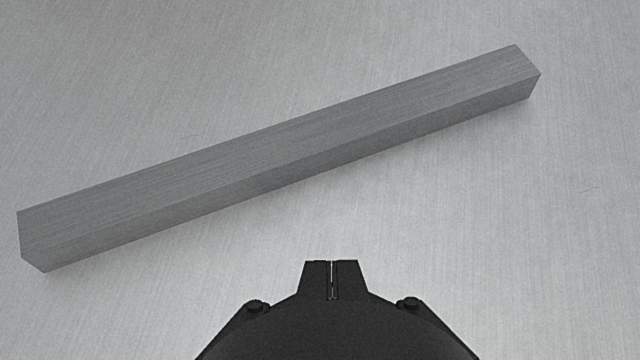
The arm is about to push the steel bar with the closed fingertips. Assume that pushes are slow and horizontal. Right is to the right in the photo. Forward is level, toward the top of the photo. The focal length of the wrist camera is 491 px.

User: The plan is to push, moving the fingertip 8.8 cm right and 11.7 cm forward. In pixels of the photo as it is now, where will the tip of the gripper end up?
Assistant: [522, 25]

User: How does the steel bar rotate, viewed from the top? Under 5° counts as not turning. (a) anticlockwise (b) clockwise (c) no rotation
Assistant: a

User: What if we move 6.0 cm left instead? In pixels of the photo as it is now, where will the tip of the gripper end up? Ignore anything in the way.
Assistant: [155, 274]

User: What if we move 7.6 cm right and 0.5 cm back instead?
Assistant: [563, 286]

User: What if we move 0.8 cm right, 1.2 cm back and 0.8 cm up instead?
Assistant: [357, 299]
